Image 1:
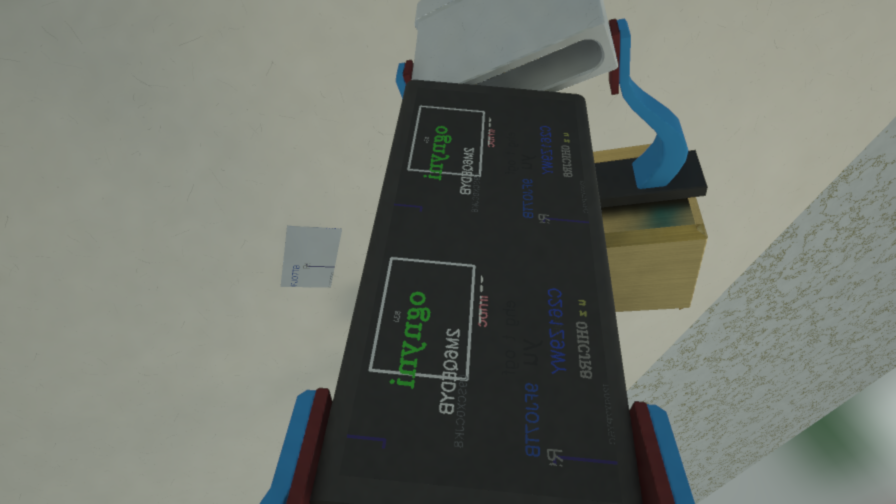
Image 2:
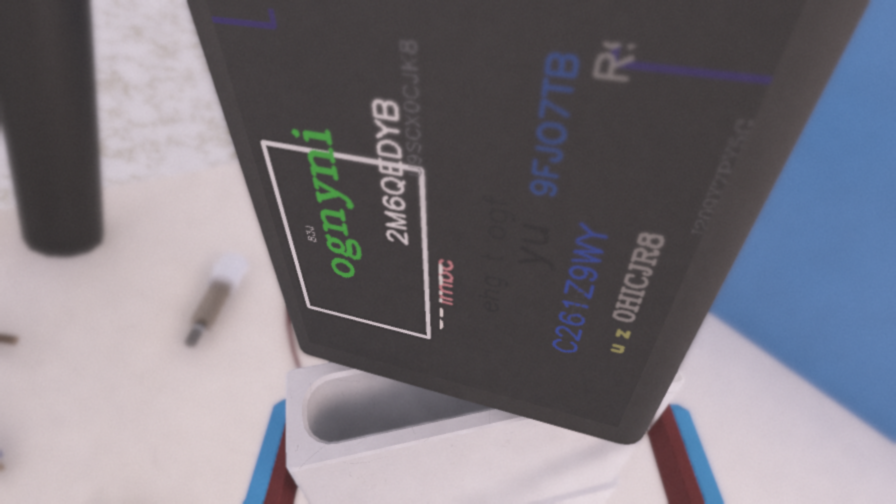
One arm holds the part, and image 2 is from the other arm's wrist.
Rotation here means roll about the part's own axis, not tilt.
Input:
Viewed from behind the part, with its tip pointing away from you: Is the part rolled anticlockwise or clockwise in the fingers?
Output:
Clockwise

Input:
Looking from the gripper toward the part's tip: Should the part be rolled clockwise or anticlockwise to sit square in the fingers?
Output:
Anticlockwise

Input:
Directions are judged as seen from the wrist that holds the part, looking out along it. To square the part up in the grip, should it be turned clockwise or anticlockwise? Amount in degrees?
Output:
2° anticlockwise

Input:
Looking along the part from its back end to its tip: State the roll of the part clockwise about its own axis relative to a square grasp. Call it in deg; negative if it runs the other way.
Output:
2

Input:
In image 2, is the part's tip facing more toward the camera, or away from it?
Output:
Away
